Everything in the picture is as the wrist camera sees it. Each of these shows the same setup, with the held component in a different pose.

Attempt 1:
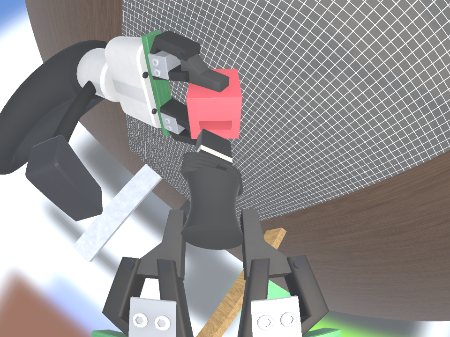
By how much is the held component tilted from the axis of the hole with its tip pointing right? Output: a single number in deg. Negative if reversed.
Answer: 0.2
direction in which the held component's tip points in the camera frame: [-0.03, -0.70, 0.72]
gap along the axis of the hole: 7 mm

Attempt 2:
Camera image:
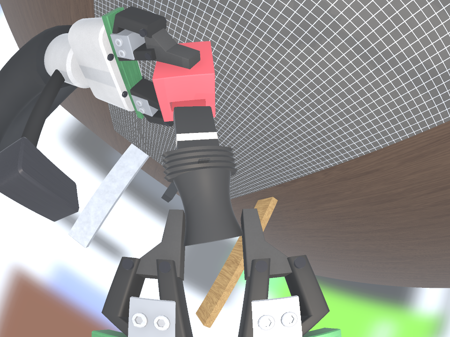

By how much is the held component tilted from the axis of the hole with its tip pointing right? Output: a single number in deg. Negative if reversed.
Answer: -6.3
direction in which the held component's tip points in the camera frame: [-0.20, -0.92, 0.33]
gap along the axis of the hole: 7 mm

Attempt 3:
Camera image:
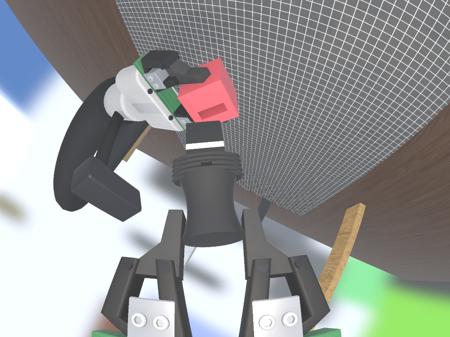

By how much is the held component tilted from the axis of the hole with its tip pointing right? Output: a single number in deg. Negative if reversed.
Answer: -5.6
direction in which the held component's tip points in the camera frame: [-0.12, -0.81, 0.57]
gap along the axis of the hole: 26 mm

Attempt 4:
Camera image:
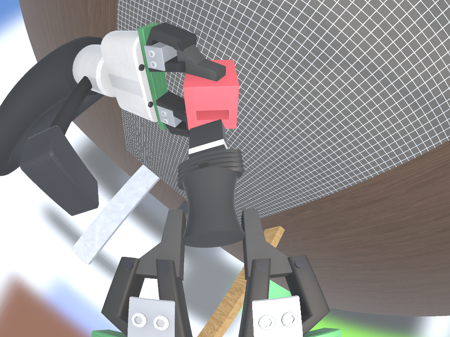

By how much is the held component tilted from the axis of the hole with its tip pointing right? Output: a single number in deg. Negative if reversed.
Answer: -1.7
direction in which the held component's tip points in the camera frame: [-0.08, -0.80, 0.60]
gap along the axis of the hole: 10 mm

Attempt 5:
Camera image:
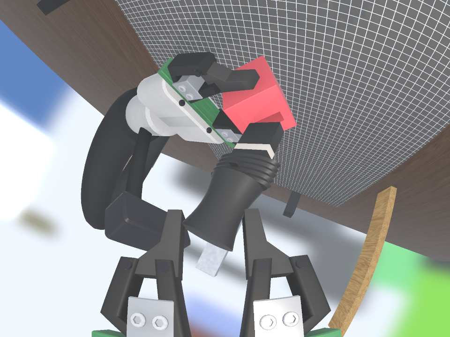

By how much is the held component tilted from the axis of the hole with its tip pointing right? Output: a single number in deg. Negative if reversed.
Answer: 30.8
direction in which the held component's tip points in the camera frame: [0.47, -0.78, 0.42]
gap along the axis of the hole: 5 mm

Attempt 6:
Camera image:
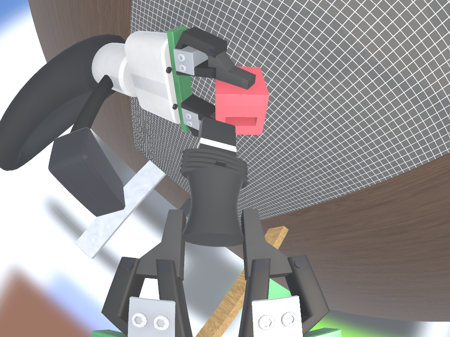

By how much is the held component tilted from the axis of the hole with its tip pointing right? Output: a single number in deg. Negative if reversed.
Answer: 1.4
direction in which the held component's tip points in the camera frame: [0.01, -0.82, 0.57]
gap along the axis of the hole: 10 mm

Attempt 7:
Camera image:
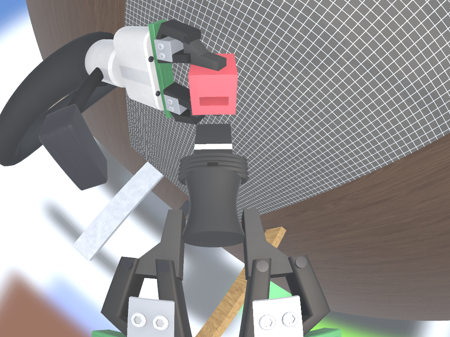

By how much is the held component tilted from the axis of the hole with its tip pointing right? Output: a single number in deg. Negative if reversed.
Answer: 0.0
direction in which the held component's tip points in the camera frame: [-0.03, -0.79, 0.61]
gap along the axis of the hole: 29 mm

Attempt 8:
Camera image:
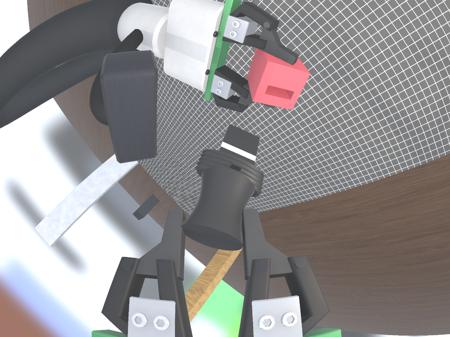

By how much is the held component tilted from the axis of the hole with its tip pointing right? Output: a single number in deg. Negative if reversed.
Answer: 13.7
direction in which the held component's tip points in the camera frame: [0.24, -0.73, 0.64]
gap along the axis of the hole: 33 mm
